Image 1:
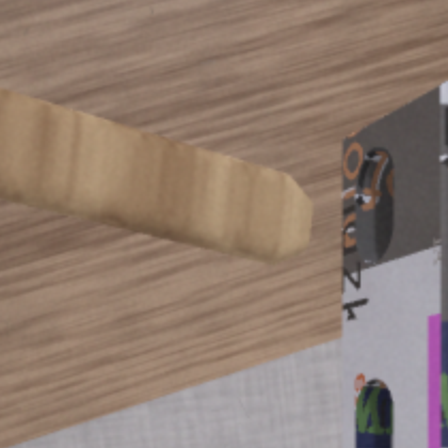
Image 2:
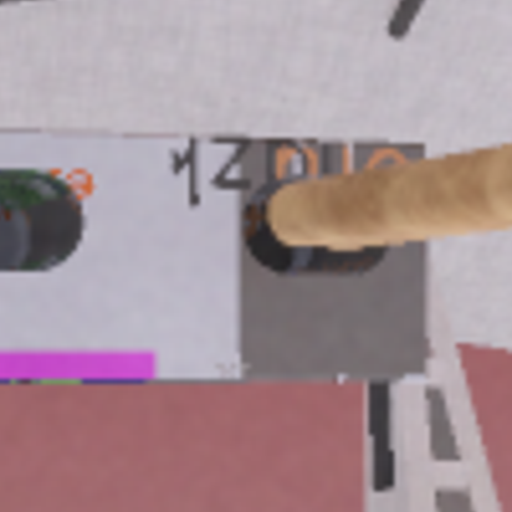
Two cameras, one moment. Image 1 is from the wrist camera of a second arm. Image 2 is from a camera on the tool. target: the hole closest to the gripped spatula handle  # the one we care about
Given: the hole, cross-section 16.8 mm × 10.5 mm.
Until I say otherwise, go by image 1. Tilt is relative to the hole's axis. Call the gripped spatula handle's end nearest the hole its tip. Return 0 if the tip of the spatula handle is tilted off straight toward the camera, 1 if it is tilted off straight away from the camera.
0

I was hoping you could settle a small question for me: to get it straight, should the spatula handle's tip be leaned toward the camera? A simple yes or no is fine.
No

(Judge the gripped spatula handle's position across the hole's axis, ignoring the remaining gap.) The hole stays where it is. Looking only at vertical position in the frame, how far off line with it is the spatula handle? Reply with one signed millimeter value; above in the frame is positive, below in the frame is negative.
-4.4 mm

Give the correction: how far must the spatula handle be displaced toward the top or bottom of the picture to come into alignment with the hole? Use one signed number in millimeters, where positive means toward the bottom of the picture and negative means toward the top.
-4.4 mm

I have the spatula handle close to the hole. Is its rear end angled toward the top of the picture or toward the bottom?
Top
